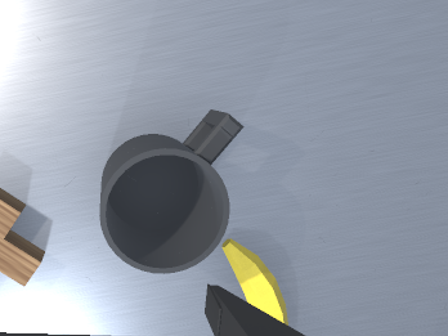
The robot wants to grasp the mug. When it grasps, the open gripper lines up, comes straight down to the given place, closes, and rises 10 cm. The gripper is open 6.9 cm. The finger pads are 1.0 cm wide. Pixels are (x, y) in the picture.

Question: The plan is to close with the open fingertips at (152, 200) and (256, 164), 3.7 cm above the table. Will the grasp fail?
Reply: No
